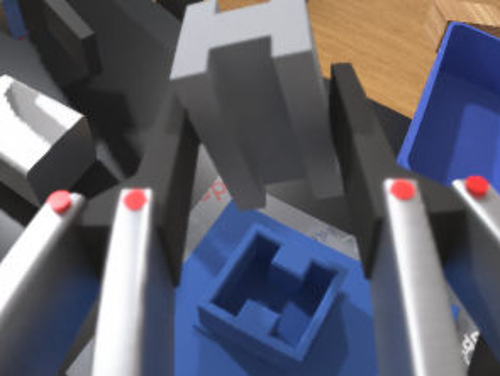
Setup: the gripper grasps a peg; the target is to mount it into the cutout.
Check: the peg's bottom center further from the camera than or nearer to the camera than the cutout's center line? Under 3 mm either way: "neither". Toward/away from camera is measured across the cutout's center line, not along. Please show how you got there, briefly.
Bottom at (287, 162), cutout at (276, 288)
Gap along the axis ≈ 40.9 mm
Pushed straight in, it lands at (275, 226)
Its miss has a component of 60.3 px further from the camera
Scale that way ≈ 2.3 px/mm
Offset = 60.3 / 2.3 = 26.2 mm
Answer: Further
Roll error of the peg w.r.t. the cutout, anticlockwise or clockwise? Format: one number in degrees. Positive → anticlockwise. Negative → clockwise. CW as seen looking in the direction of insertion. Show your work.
Across its bottom, its midline runs from (240, 171) to (337, 154)
Matched to the cutout, that would run from (246, 151) to (333, 175)
So it's rolled about 30° anticlockwise
Answer: 30
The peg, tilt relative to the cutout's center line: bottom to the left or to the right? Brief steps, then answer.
Bottom at (287, 162)
50 mm back along its center line: (245, 39)
If it were straight, that would be at (311, 38)
The difference has a component of 64.0 px to the left
At about 3.98 px/mm, that's 64.0 / 3.98 = 16.1 mm
Its upper end leans asin(16.1 / 50) = 19° that way, so its bottom points to the right
Answer: Right
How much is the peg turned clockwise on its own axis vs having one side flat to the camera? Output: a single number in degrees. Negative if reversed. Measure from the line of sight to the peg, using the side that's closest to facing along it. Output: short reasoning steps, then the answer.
Across its bottom, its midline runs from (240, 171) to (337, 154)
Square to the camera, that would run from (240, 178) to (334, 146)
So it's rolled about 12° clockwise
Answer: 12
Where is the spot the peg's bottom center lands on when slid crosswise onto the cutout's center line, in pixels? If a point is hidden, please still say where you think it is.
(289, 234)
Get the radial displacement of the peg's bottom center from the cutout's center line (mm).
26.7 mm
